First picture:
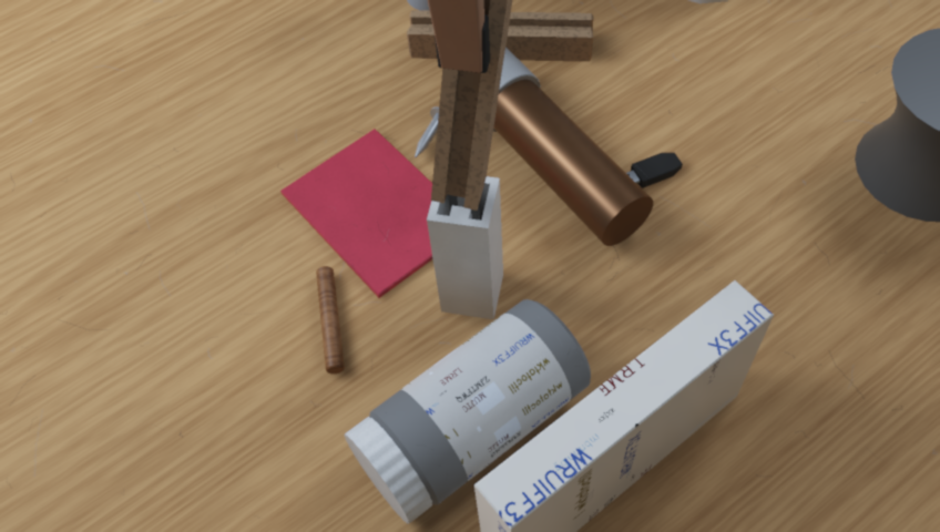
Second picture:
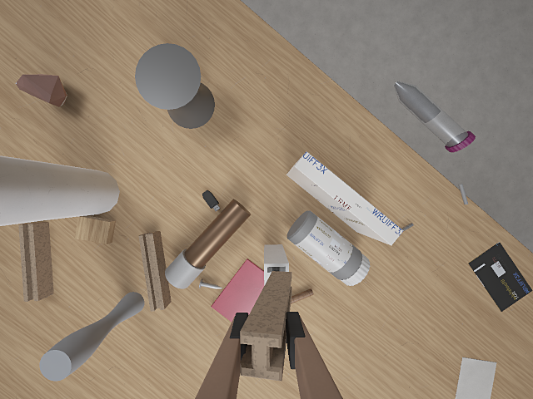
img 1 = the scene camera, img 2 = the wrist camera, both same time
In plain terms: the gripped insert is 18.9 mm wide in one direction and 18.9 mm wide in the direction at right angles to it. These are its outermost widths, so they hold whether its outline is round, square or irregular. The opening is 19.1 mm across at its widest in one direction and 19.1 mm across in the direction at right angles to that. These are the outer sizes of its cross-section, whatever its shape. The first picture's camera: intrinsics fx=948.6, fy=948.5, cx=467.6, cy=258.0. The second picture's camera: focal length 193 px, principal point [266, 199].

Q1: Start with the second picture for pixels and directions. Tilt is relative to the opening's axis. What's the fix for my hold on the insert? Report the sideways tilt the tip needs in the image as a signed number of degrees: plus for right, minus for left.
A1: -9°
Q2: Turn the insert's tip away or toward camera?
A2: toward
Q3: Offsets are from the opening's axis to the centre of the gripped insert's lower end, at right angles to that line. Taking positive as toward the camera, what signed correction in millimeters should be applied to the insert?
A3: +1.1 mm
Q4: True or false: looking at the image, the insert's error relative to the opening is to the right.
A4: True
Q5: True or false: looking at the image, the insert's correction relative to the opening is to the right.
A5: False
